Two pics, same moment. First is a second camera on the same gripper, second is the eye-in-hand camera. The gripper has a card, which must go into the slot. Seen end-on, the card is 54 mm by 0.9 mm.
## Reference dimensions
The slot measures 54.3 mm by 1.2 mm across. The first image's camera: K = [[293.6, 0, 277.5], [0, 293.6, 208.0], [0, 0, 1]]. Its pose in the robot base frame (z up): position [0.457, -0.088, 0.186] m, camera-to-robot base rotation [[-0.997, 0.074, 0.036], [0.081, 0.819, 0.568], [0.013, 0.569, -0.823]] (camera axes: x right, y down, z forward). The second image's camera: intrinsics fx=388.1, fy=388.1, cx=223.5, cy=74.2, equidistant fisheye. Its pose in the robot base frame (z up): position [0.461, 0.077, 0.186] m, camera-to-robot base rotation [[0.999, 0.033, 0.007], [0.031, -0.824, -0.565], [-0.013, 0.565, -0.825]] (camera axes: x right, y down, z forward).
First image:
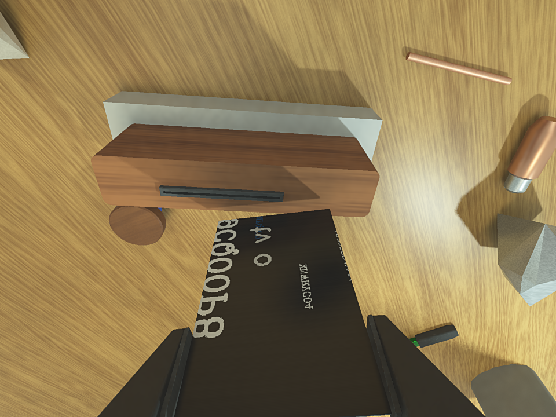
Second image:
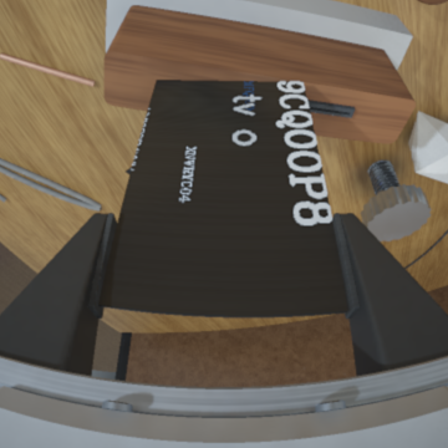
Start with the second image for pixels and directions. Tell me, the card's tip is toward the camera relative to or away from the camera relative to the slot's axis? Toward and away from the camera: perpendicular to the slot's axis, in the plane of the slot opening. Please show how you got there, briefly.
The second image: leading end at [229, 81], slot at [287, 104]
The first image: leading end at [273, 215], slot at [222, 195]
Let g be the gap along the axis, d the offset away from the second image's camera, and s the offset to the right in the second image
s ≈ -21.0 mm
In the second image it looks -12.3 mm out along the axis: 0.64 g + 0.77 d + 0.08 s = -12.3
In the first image it looks 2.8 mm out along the axis: 0.55 g - 0.7 d + 0.45 s = 2.8
Solving: g = 2.3 mm, d = -15.7 mm
So: toward
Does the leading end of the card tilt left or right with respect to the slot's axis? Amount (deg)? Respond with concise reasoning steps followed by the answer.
Leading end at [229, 81]
50 mm back along its center line: [226, 189]
If it were straight, that would be at [229, 190]
The difference has a component of 2.7 px left
At about 3.74 px/mm, that's 2.7 / 3.74 = 0.7 mm
Its tail end leans asin(0.7 / 50) = 1° that way, so its leading end points right
So: 1 deg right
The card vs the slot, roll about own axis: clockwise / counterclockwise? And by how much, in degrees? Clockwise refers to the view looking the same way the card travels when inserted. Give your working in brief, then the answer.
Across its leading end, its midline runs from [160, 80] to [299, 82]
Matched to the slot, that would run from [160, 69] to [296, 92]
So it's rolled about 10° counterclockwise
So: 10 deg counterclockwise
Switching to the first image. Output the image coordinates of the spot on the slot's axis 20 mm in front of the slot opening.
[215, 221]
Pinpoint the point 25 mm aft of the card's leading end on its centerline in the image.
[274, 250]
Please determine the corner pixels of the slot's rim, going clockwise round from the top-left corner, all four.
[165, 191], [277, 197], [277, 199], [165, 193]
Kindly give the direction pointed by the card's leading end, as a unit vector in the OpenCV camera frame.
[-0.03, -0.57, 0.82]
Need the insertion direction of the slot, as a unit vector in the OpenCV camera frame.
[-0.01, -0.57, 0.82]
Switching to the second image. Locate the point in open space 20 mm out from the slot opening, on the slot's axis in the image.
[294, 140]
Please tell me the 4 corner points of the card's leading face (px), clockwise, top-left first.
[160, 79], [299, 81], [299, 83], [160, 81]
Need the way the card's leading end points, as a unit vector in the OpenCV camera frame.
[0.03, -0.56, 0.83]
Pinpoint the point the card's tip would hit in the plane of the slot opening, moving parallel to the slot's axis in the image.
[229, 77]
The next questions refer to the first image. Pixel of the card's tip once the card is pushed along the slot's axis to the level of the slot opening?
[273, 212]
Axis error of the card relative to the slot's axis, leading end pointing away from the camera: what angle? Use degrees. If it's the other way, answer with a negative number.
0
